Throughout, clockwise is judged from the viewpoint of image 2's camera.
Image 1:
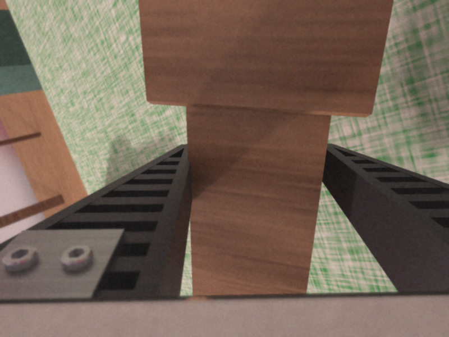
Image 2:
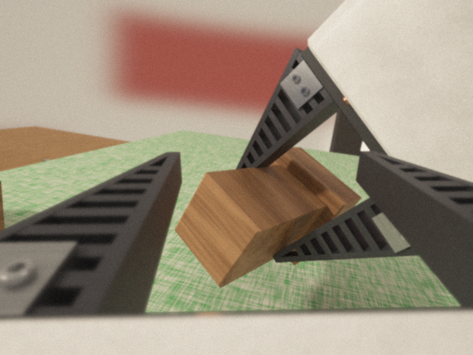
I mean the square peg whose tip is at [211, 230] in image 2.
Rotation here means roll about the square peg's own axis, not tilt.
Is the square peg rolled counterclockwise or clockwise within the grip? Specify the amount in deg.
Counterclockwise, 17°
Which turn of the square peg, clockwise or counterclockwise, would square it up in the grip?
Clockwise
